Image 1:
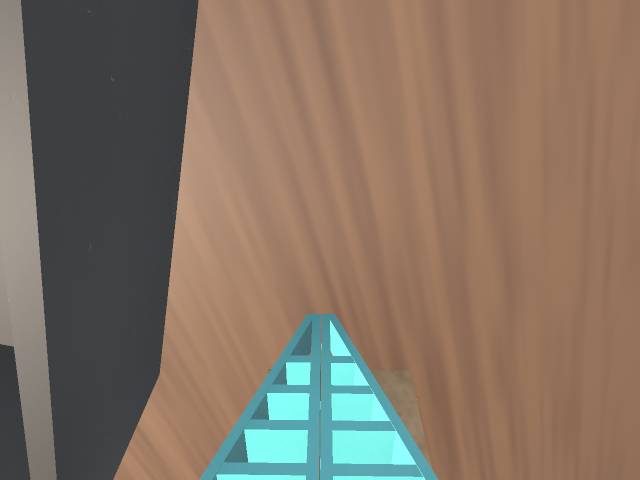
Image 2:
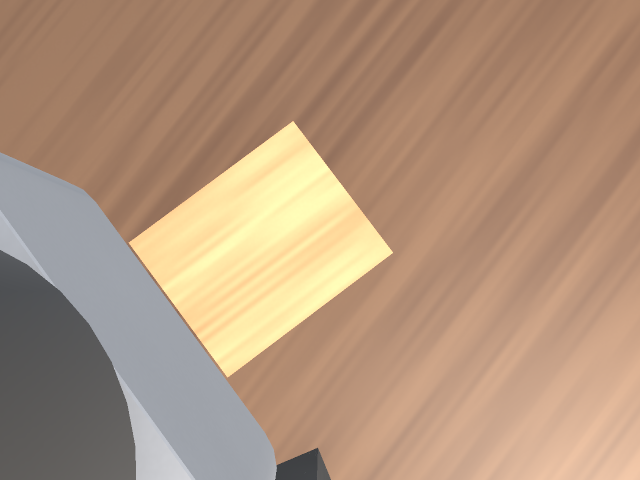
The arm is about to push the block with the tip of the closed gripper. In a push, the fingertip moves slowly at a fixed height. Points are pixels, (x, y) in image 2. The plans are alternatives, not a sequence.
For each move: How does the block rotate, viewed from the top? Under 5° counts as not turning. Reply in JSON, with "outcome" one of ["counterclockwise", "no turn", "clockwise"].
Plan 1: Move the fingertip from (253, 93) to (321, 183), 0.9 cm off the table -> {"outcome": "clockwise"}
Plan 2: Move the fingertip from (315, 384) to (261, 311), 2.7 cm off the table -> {"outcome": "clockwise"}
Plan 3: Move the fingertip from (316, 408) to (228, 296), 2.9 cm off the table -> {"outcome": "clockwise"}
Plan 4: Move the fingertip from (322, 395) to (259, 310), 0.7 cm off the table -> {"outcome": "clockwise"}
